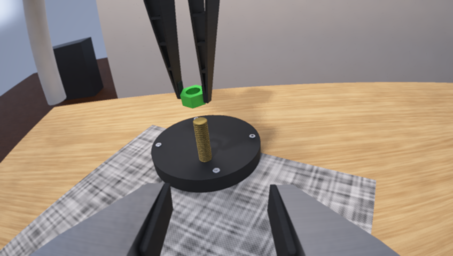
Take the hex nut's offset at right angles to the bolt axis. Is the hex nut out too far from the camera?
Yes
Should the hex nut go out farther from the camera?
No
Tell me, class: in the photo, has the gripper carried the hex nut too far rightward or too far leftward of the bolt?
It has carried it too far leftward.
